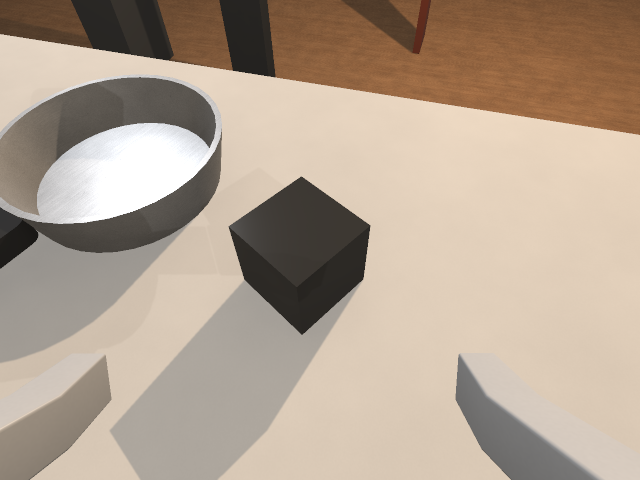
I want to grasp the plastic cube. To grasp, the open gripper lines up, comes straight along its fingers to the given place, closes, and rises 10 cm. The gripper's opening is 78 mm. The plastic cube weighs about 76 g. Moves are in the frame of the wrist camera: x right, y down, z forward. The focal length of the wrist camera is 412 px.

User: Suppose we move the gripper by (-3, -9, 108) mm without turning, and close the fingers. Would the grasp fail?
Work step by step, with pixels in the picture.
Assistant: Open fingertips: (217, 284) and (377, 283)
Their height above the table: 11 mm
Way in: clear.
The fingers overlap it by 33 mm from their tips.
They meet a corner or a slope.
That's too steep for friction to hold.
Answer: Yes.
